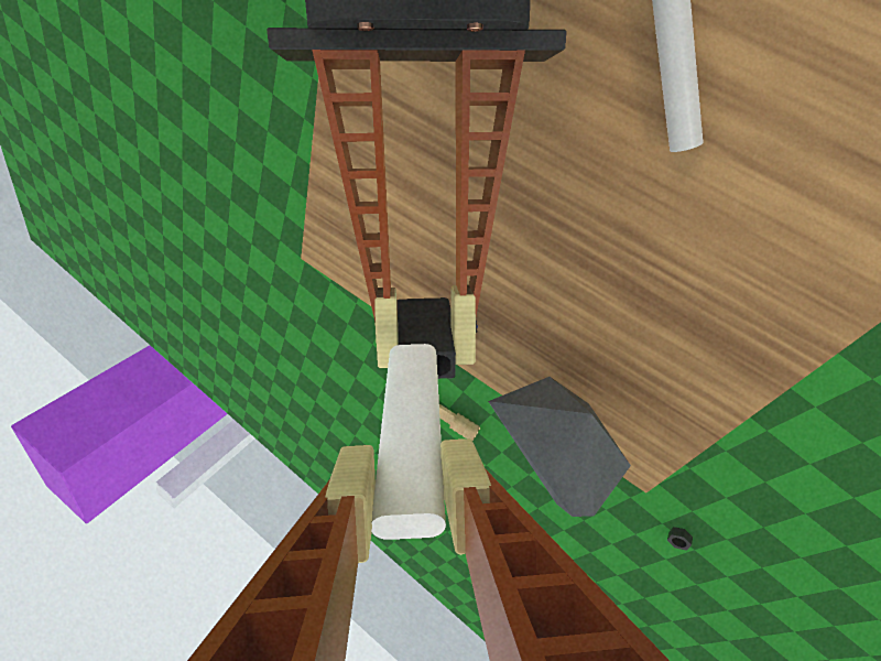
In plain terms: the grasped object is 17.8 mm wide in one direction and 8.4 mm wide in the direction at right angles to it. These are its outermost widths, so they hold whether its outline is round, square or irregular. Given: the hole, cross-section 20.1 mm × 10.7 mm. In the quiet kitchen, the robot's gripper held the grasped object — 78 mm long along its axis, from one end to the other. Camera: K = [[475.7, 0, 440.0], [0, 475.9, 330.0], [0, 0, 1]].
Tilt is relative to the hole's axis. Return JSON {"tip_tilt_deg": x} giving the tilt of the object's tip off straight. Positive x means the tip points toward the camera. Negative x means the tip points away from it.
{"tip_tilt_deg": -3.4}
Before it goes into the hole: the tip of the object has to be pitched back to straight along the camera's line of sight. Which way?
Toward the lens
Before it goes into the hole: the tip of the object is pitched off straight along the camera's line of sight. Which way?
Away from the lens
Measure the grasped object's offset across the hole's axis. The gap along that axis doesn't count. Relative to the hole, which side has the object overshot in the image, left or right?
Left
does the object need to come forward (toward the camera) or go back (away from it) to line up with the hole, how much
back, 13.2 mm
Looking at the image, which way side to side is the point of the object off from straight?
Right
